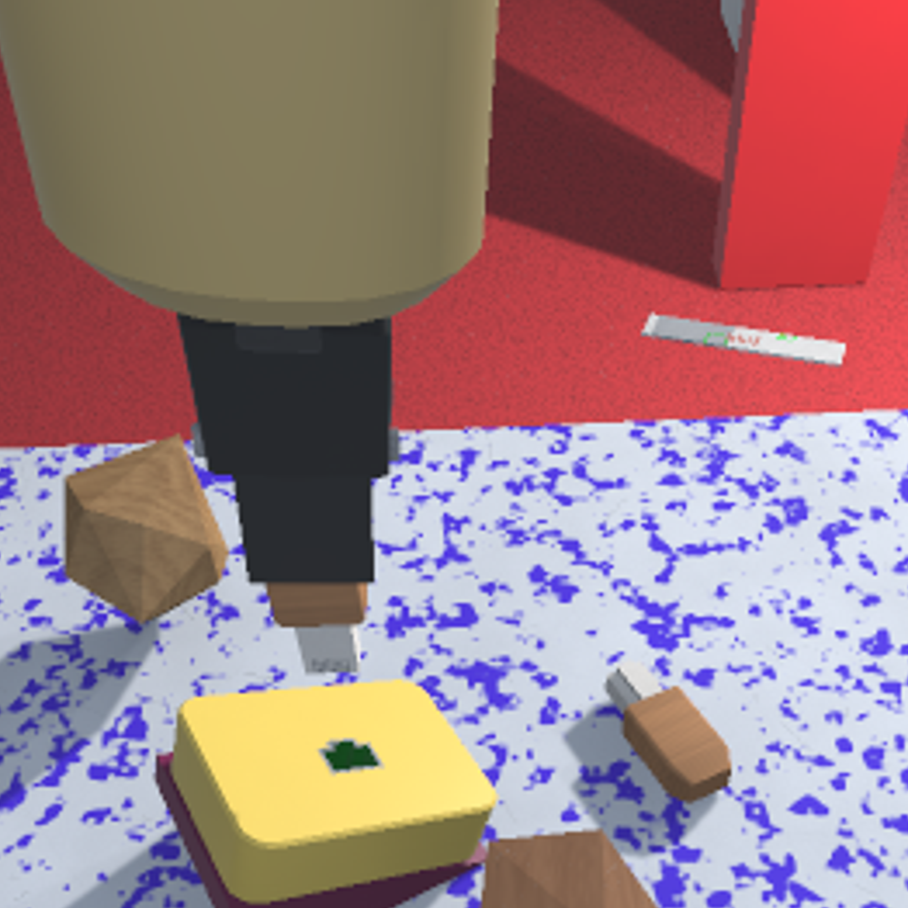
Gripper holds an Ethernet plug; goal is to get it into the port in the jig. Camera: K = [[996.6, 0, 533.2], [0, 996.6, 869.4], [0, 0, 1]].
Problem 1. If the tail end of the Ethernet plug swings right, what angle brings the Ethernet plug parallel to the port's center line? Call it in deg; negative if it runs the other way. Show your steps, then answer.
Tip at [333, 663]
20 mm back along its center line: [318, 588]
If it were straight, that would be at [352, 584]
The difference has a component of 31.7 px left
At about 5.1 px/mm, that's 31.7 / 5.1 = 6.2 mm
Its tail end leans asin(6.2 / 20) = 18° that way, so its tip points right
Answer: +18
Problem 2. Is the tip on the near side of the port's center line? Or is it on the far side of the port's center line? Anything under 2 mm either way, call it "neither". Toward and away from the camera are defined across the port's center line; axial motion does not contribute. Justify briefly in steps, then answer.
Tip at [333, 663], port at [351, 757]
Gap along the axis ≈ 29.3 mm
Pushed straight in, it lands at [310, 762]
Its miss has a component of 14.6 px to the near side
Scale that way ≈ 2.7 px/mm
Offset = 14.6 / 2.7 = 5.4 mm
Answer: near side
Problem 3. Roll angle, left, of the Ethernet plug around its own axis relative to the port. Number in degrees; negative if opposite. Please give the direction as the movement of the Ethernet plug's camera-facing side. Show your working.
Across its tip, its midline runs from [307, 663] to [360, 662]
Matched to the port, that would run from [309, 672] to [358, 654]
So it's rolled about 28° left
Answer: +28
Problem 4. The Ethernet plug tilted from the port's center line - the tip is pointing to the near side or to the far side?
far side
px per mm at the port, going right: 4.2
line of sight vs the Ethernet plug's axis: 48 degrees
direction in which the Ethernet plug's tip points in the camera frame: [0.00, 0.58, 0.81]
